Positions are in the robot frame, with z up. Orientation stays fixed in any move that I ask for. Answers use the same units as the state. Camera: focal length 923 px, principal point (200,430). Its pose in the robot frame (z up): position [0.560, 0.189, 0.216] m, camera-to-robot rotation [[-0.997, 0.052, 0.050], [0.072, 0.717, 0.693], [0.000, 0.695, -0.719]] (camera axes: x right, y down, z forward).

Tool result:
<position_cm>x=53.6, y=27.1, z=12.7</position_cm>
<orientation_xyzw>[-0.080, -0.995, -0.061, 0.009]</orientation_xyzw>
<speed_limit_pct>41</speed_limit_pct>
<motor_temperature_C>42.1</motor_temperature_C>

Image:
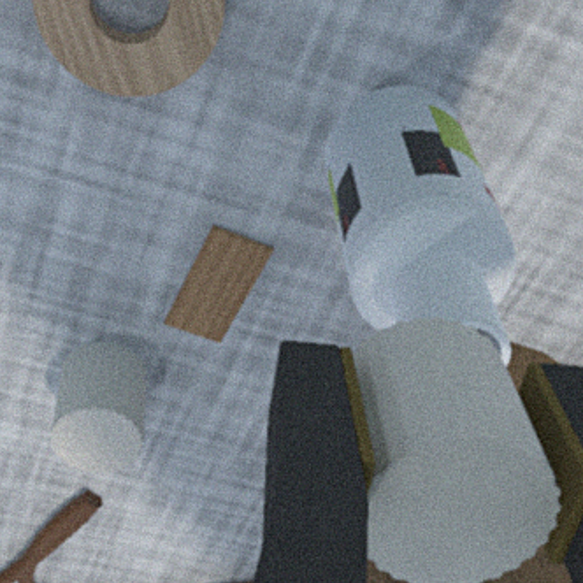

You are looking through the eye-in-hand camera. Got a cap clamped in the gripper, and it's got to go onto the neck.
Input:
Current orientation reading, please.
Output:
[-0.080, -0.995, -0.061, 0.009]
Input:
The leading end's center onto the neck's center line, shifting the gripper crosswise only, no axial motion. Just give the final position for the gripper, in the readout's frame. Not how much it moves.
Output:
x=52.4, y=28.6, z=12.7
